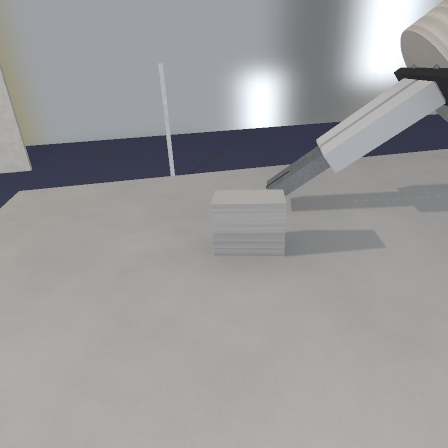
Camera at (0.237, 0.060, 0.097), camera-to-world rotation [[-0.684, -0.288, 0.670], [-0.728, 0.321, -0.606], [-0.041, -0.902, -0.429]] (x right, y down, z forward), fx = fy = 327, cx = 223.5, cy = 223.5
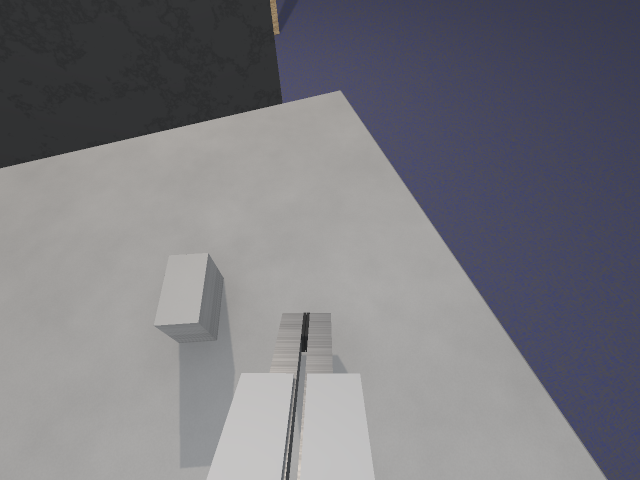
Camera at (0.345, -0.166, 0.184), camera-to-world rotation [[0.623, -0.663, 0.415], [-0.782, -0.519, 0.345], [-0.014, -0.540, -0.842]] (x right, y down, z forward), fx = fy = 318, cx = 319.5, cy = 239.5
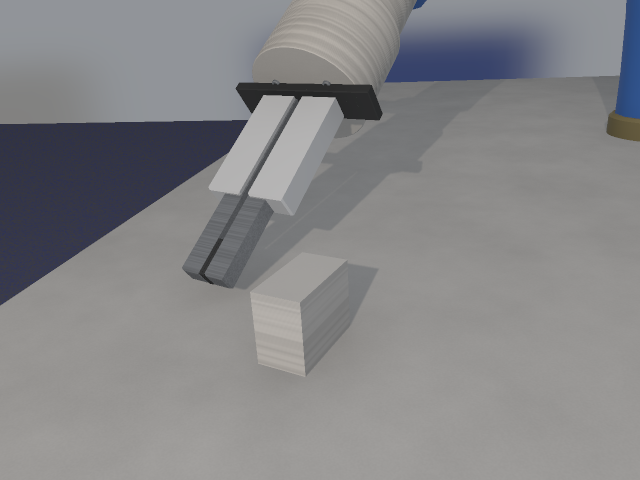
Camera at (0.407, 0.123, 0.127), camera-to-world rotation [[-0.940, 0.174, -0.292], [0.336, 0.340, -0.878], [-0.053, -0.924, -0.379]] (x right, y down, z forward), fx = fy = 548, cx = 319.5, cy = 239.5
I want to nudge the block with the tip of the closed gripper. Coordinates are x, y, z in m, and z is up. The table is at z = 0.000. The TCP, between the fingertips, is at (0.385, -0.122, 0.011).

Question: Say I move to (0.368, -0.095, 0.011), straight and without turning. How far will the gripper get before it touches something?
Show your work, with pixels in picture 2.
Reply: Path of the gripper's tip: (306, 319) to (251, 313)
Height above the table: 0.011 m to 0.011 m
Nothing is in the way.
Answer: All the way
